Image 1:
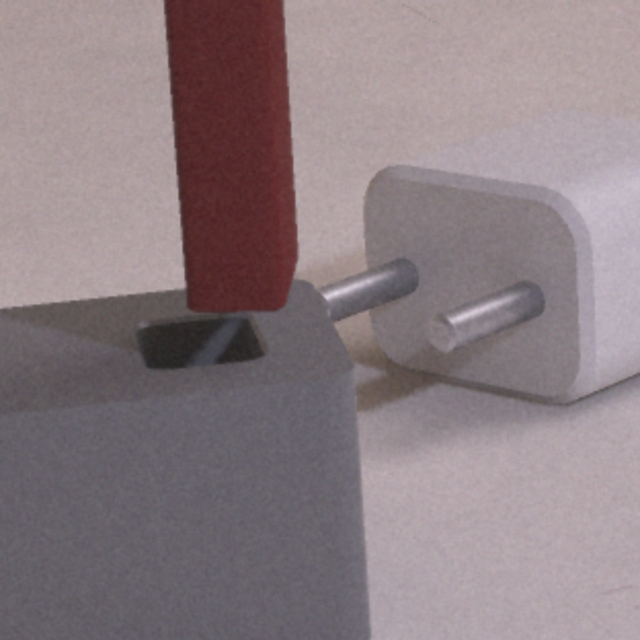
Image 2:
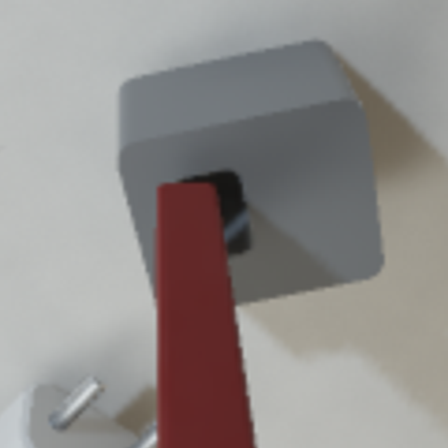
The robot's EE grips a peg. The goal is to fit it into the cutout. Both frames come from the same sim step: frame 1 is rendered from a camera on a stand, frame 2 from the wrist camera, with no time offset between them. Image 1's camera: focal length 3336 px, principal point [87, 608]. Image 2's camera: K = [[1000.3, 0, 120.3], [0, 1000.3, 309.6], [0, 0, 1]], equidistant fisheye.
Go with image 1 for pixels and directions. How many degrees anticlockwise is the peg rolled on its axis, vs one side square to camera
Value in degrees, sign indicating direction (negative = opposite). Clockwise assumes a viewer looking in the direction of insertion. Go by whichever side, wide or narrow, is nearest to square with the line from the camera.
-8
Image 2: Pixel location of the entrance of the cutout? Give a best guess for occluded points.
[214, 218]
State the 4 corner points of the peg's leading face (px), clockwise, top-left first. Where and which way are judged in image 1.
[204, 256], [300, 254], [284, 312], [185, 314]
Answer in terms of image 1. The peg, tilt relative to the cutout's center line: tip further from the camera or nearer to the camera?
further
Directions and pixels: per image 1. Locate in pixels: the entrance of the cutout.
[198, 340]
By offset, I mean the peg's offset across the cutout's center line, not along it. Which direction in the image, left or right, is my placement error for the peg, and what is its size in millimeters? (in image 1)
Right, 5 mm
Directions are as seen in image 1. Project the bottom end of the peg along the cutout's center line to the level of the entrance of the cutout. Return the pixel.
[248, 345]
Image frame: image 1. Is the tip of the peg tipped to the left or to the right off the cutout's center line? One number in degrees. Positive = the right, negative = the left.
0
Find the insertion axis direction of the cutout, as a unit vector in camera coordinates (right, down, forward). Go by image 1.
[0.09, 0.93, 0.36]
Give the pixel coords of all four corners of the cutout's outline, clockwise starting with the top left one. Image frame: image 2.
[170, 183], [238, 169], [255, 251], [190, 264]
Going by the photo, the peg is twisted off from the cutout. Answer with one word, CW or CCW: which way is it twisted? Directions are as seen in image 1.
CW
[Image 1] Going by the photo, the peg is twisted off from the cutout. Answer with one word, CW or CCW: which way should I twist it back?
CCW
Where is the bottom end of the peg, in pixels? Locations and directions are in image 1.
[243, 283]
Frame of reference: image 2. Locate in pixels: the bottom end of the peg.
[185, 224]
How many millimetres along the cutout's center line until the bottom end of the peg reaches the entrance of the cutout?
6 mm
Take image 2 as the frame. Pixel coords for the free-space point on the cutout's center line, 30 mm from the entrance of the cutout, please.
[229, 324]
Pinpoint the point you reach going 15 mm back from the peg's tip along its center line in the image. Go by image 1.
[233, 135]
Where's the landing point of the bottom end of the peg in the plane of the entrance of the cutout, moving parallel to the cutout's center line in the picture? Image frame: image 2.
[183, 205]
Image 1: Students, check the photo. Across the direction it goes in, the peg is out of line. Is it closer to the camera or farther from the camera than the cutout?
Closer
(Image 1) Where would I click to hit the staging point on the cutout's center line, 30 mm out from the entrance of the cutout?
[174, 35]
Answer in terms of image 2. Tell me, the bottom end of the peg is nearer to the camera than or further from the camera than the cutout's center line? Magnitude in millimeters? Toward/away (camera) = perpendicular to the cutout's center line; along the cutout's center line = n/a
3 mm nearer
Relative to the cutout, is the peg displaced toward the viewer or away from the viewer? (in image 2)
Toward the viewer
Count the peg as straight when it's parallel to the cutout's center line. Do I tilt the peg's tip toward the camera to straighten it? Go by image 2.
Yes.
